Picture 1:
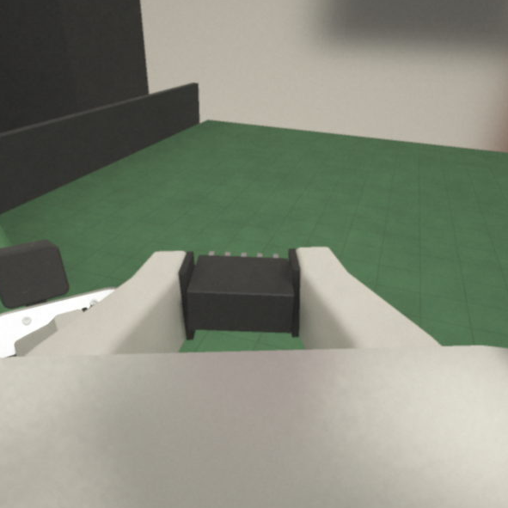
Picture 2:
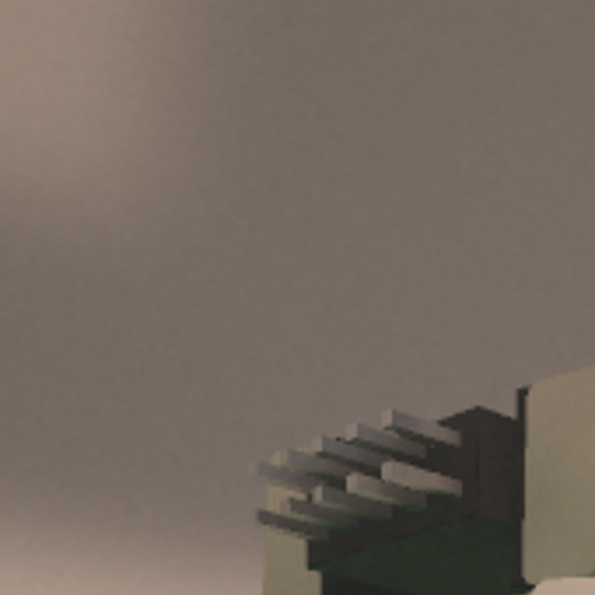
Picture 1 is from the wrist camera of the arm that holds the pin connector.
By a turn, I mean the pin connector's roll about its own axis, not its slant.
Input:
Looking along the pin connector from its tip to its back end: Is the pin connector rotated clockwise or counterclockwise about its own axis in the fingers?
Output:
counterclockwise
